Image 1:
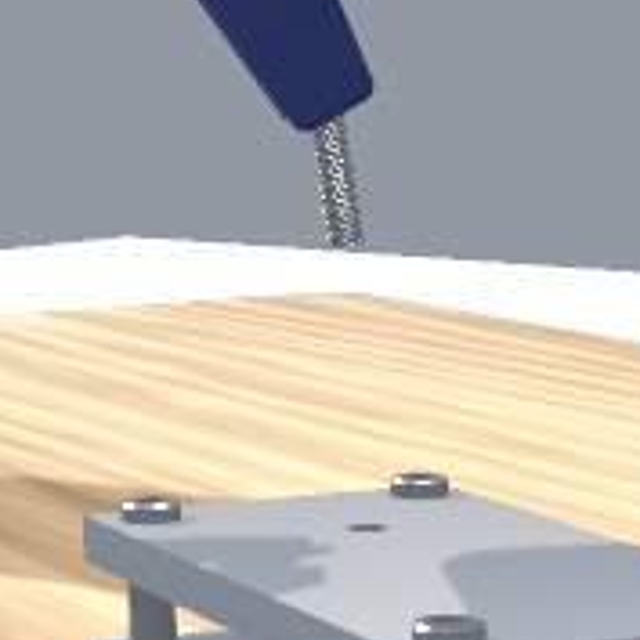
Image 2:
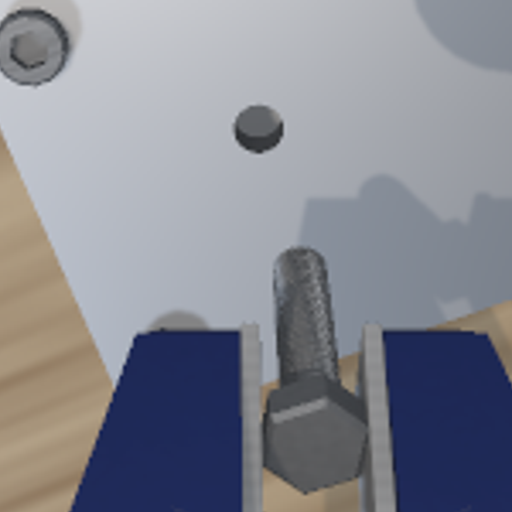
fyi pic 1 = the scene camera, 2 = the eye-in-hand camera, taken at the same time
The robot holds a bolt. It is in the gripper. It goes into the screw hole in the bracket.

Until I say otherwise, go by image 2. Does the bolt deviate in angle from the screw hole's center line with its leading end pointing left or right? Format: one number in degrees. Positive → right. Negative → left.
+1
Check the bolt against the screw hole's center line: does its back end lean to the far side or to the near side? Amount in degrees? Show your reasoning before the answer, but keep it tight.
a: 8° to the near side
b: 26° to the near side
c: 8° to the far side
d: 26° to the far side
Leading end at [299, 269]
20 mm back along its center line: [313, 426]
If it were straight, that would be at [314, 388]
The difference has a component of 39.4 px to the far side
At about 14.81 px/mm, that's 39.4 / 14.81 = 2.7 mm
Its back end leans asin(2.7 / 20) = 8° that way, so its leading end points to the near side
=> c
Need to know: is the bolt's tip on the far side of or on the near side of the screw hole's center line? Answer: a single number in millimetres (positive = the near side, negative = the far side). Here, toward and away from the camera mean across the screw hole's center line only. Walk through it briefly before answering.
Image 2: leading end at [299, 269], screw hole at [258, 129]
Image 1: leading end at [346, 244], screw hole at [367, 528]
Let g be the gap along the axis, d the offset away from image 2's camera, and s the offset to the right in image 2
s ≈ 2.1 mm
In image 2 it looks 10.2 mm out along the axis: 0.28 g + 0.96 d - 0.02 s = 10.2
In image 1 it looks 28.5 mm out along the axis: 0.98 g - 0.03 d - 0.17 s = 28.5
Solving: g = 29.5 mm, d = 2.1 mm
=> -2.1
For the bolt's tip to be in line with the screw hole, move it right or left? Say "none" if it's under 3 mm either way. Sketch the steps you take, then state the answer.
Leading end at [299, 269], screw hole at [258, 129]
Gap along the axis ≈ 29.4 mm
Pushed straight in, it lands at [284, 149]
Its miss has a component of 24.1 px right
Scale that way ≈ 11.41 px/mm
Offset = 24.1 / 11.41 = 2.1 mm
=> none
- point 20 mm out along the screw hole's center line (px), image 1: [364, 334]
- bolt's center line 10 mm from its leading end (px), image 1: [331, 148]
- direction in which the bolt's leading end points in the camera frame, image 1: [0.15, 0.99, 0.00]
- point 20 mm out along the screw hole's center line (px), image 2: [264, 202]
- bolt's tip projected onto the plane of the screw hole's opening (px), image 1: [351, 532]
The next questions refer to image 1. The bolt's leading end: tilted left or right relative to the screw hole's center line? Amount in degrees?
right, 8°
